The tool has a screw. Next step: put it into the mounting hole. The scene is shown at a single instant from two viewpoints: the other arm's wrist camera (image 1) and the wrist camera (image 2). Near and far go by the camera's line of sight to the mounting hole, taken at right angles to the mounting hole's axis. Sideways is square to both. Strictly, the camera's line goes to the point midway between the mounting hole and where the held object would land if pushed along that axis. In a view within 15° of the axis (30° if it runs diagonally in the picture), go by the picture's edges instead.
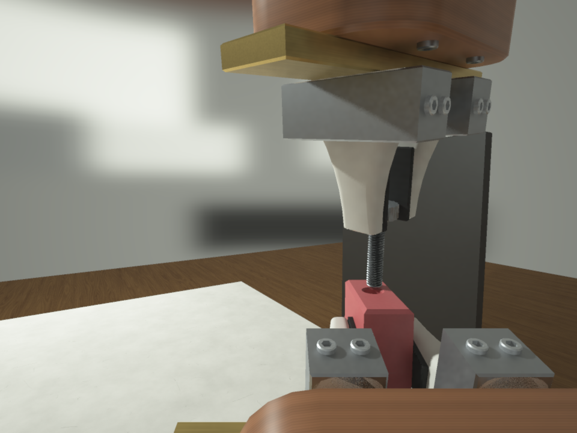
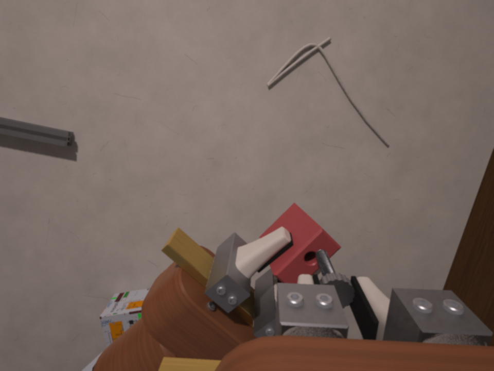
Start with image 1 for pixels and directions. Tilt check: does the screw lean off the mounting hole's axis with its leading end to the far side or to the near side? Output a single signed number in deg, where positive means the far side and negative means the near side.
10
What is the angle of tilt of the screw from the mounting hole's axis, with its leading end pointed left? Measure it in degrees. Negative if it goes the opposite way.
1
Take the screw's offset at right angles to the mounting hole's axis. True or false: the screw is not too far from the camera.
False
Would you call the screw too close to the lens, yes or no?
No
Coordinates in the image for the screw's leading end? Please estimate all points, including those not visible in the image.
(374, 284)
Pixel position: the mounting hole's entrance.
(372, 290)
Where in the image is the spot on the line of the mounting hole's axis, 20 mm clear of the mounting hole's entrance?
(374, 236)
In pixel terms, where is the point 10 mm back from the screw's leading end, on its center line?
(375, 260)
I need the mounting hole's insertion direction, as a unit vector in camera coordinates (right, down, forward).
[0.00, 1.00, 0.10]
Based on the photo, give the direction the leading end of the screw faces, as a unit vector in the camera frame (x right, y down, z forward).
[0.03, 0.96, 0.27]
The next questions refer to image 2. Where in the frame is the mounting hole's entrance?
(311, 258)
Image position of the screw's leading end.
(321, 254)
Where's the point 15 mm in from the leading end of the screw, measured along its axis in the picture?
(327, 271)
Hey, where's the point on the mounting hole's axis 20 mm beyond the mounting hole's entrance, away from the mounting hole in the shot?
(325, 277)
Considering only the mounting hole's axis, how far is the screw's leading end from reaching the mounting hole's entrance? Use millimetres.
0.7 mm
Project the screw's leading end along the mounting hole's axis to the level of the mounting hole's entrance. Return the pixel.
(320, 253)
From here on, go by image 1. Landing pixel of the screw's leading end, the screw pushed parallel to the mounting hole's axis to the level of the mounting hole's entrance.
(374, 286)
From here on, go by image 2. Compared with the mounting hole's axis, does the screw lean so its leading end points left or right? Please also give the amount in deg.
11 deg right
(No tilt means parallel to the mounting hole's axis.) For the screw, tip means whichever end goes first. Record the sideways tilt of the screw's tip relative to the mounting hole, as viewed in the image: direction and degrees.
Right, 11°
